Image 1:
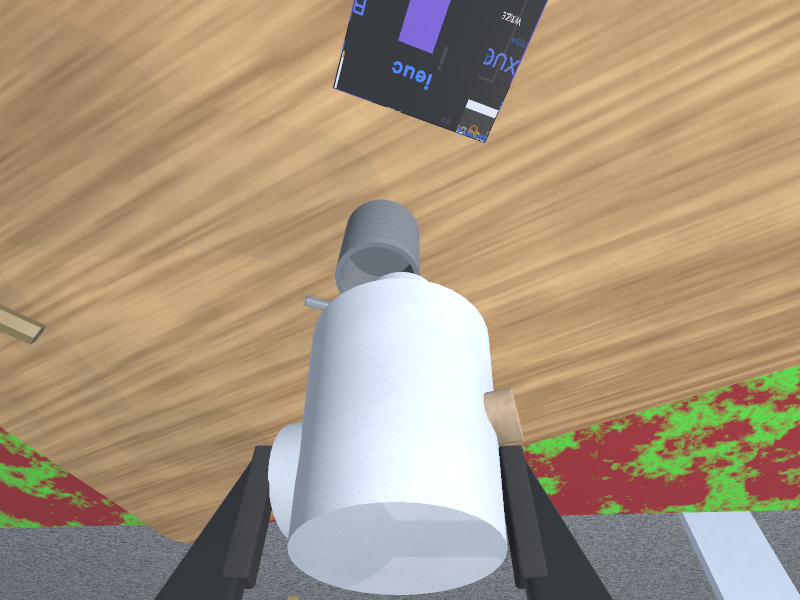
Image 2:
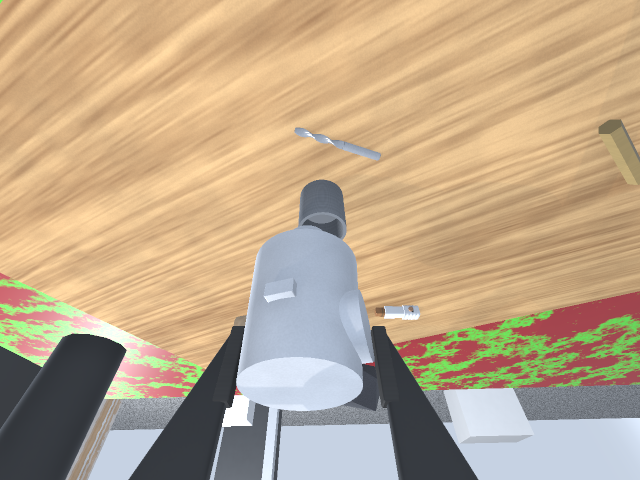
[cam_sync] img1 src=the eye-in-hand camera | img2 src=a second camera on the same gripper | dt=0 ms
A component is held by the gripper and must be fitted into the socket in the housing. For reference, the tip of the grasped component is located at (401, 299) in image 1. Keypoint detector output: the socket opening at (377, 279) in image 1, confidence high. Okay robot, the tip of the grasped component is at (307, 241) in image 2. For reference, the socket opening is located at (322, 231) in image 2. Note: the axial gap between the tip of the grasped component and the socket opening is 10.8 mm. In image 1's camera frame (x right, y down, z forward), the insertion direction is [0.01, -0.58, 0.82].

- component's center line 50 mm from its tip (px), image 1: (399, 415)
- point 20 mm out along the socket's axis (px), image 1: (374, 311)
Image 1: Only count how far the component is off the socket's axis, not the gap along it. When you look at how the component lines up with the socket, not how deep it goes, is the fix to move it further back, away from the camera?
No
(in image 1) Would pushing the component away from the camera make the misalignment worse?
Yes
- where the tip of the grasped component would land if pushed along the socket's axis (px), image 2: (308, 229)
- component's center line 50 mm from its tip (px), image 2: (304, 307)
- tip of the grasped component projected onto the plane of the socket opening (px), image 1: (402, 282)
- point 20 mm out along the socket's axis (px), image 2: (322, 253)
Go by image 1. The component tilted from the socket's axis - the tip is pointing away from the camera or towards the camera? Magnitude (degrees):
towards, 5°
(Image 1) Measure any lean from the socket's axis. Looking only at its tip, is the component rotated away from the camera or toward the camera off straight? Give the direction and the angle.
Toward the camera, 5°
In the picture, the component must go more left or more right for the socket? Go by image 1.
More left
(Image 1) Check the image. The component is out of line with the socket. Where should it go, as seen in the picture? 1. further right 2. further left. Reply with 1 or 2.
2
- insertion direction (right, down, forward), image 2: [-0.01, -0.71, 0.71]
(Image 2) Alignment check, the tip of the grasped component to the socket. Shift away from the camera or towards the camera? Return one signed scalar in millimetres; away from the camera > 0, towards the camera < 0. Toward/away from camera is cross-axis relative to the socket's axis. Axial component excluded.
1.4
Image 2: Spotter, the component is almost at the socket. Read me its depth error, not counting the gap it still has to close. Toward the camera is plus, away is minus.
+1.4 mm
